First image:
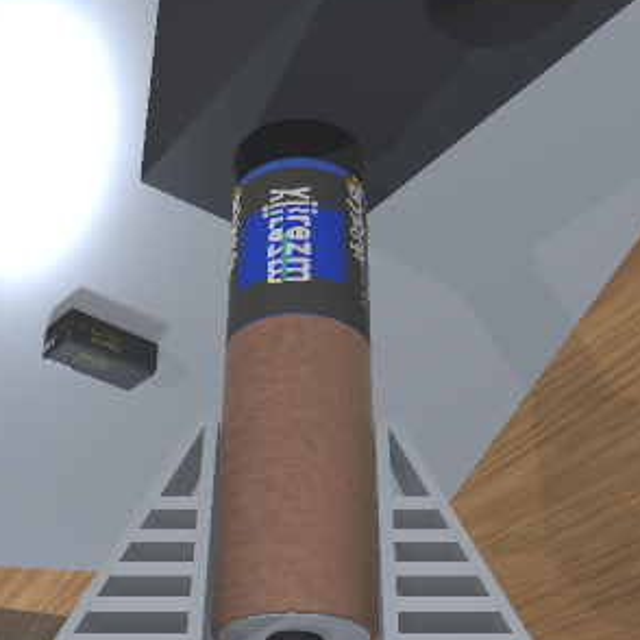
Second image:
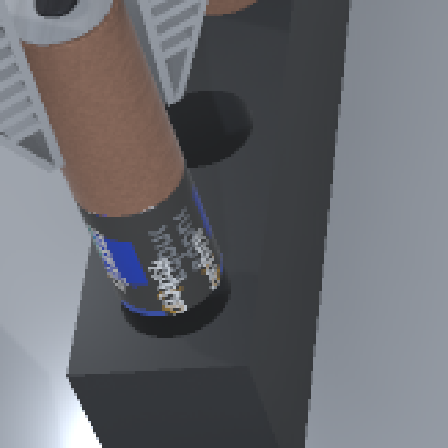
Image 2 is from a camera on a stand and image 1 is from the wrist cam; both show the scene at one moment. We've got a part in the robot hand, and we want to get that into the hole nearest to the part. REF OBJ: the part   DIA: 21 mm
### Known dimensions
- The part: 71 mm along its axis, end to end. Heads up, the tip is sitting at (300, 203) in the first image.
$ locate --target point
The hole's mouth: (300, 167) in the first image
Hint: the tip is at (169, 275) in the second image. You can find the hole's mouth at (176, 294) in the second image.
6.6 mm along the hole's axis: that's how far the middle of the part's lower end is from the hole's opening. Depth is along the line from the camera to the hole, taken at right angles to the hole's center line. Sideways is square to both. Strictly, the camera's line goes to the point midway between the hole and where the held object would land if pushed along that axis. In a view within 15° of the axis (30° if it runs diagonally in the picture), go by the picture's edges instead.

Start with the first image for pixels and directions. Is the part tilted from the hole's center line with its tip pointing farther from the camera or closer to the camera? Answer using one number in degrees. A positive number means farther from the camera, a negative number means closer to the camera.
1
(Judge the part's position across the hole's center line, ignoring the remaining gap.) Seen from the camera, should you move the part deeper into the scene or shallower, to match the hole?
Shallower
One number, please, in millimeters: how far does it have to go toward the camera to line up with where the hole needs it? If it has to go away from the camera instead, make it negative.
+1 mm
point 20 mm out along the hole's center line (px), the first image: (299, 269)
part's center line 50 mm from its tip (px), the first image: (296, 491)
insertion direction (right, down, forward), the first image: [0.00, -0.89, 0.46]
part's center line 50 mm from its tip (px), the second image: (92, 89)
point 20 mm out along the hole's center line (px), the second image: (148, 227)
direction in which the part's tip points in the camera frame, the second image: [0.08, 0.60, 0.79]
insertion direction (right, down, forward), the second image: [0.07, 0.59, 0.80]
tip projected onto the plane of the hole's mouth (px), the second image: (178, 296)
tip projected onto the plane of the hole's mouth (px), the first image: (300, 170)
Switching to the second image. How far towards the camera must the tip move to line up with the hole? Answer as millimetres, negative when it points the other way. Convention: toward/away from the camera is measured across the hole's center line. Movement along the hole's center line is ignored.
-1
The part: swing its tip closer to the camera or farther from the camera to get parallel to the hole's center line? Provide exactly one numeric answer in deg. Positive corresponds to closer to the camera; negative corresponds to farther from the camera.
-1
